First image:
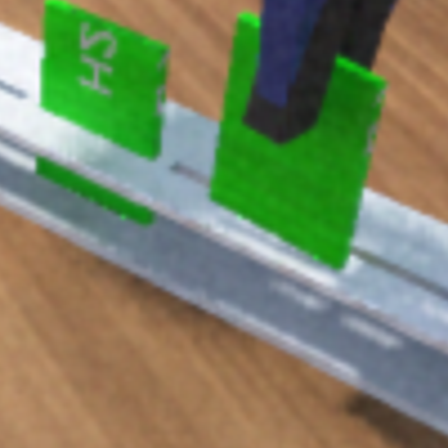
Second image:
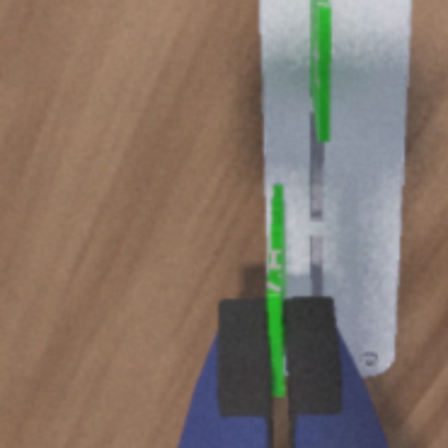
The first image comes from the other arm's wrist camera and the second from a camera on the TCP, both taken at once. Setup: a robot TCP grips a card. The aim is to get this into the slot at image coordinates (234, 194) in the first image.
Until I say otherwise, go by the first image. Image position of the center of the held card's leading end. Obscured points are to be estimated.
[276, 232]

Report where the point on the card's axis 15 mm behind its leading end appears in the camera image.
[292, 149]

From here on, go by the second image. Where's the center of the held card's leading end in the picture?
[279, 231]

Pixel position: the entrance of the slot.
[316, 168]

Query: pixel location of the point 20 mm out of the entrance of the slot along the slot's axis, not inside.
[324, 223]

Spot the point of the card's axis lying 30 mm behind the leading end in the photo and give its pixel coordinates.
[276, 339]

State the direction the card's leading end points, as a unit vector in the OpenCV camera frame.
[0.08, -0.52, 0.85]

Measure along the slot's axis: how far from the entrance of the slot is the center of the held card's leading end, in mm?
2.3 mm

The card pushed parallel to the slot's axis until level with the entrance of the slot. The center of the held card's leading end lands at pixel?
[279, 225]

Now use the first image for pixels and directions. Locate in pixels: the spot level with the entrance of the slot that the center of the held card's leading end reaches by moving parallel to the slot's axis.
[274, 246]

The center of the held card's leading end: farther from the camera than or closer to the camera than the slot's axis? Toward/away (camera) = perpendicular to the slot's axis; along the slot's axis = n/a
Closer

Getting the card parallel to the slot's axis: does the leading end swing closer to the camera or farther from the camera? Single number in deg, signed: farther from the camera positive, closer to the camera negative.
-5

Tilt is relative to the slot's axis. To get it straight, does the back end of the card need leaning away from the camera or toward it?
Away from the camera

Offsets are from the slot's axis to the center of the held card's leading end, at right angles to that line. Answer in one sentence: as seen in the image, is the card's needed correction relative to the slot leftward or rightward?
Its needed correction is leftward.

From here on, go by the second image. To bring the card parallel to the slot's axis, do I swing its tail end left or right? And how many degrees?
Right, 3°

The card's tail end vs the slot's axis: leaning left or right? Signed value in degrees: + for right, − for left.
-3
